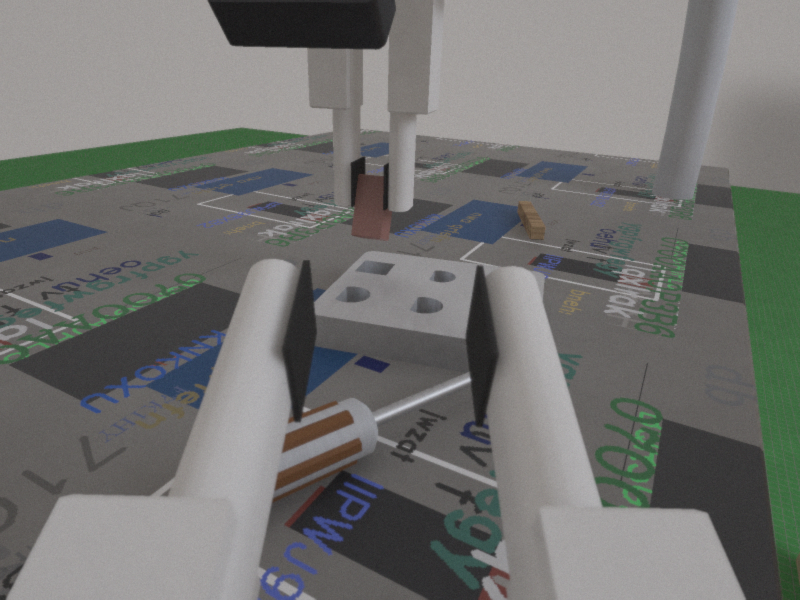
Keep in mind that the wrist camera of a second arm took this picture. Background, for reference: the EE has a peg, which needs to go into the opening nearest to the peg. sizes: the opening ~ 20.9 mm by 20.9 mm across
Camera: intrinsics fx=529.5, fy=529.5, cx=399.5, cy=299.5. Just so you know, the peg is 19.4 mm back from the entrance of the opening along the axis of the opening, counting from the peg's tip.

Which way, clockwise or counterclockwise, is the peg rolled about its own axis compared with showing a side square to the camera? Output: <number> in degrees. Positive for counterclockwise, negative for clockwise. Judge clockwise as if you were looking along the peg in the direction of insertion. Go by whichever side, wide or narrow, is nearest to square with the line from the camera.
-18
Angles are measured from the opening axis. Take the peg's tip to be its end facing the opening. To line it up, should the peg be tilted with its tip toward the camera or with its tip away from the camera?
Tilt it 21° with its tip away from the camera.
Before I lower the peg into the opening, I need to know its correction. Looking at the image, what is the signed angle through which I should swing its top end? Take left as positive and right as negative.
7°
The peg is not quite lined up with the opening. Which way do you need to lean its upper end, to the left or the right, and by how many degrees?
To the left, 7°
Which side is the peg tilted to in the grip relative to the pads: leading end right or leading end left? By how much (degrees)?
0 degrees
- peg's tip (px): (370, 238)
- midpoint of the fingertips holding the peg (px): (373, 204)
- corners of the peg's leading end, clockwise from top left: (352, 235), (379, 239), (387, 241), (361, 238)
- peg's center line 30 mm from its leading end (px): (376, 191)
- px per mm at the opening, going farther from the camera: 0.6
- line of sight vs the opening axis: 68 degrees
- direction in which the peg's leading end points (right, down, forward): [-0.13, 0.99, 0.07]
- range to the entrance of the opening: 34.5 cm
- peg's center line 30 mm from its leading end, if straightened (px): (370, 191)
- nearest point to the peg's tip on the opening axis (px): (375, 239)
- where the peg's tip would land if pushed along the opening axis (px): (369, 266)
